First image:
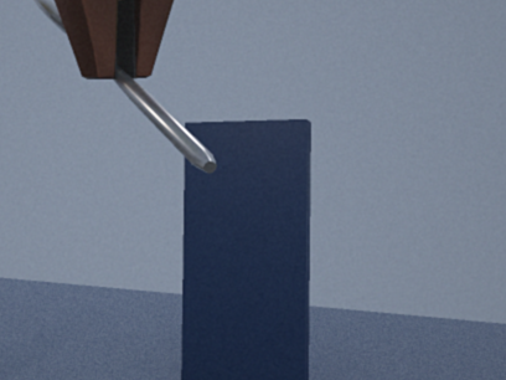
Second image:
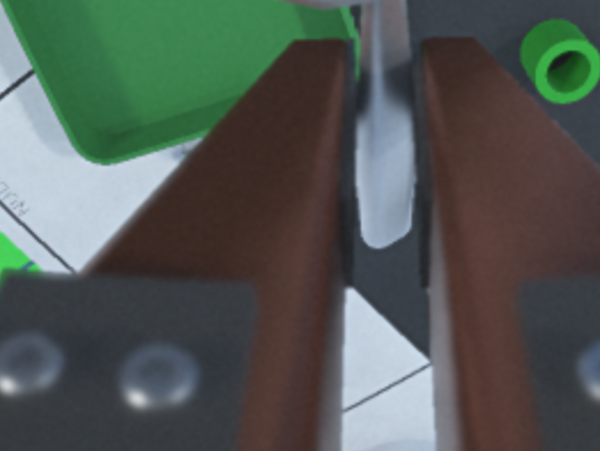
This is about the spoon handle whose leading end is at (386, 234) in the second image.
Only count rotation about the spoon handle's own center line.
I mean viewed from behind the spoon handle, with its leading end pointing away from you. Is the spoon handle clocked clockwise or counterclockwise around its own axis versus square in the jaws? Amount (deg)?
Counterclockwise, 31°
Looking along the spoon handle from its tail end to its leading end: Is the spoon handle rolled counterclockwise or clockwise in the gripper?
Counterclockwise
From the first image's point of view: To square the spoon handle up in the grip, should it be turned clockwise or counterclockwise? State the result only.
Counterclockwise
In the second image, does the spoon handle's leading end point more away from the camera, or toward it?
Away
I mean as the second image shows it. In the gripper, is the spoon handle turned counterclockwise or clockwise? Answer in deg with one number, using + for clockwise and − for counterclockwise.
-31
